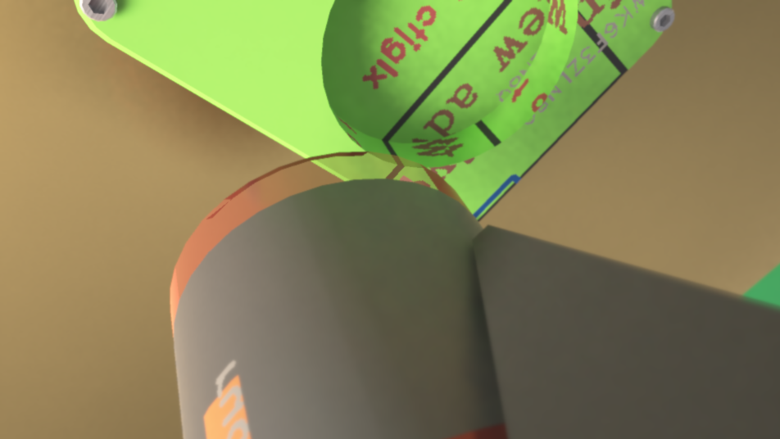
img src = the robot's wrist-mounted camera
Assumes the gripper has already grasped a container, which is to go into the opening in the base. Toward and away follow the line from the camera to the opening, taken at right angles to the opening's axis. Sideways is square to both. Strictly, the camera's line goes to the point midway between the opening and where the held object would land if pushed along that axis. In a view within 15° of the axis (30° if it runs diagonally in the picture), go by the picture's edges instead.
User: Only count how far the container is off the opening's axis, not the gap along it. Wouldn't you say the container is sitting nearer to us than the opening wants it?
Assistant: No
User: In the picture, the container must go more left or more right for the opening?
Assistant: More right
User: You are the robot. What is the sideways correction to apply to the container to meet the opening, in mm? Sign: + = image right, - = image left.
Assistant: +43 mm
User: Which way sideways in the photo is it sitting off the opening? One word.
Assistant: left
